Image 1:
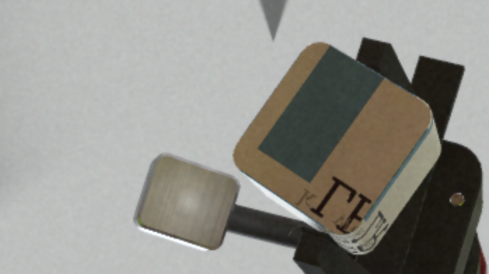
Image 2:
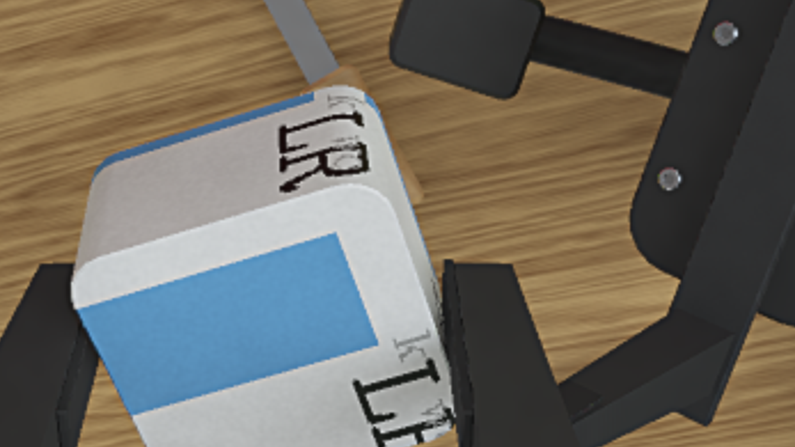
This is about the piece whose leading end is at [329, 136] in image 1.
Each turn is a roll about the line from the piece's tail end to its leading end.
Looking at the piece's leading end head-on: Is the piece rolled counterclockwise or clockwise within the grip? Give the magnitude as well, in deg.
clockwise, 18°

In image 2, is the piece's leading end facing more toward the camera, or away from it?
away

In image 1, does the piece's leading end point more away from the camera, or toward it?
toward
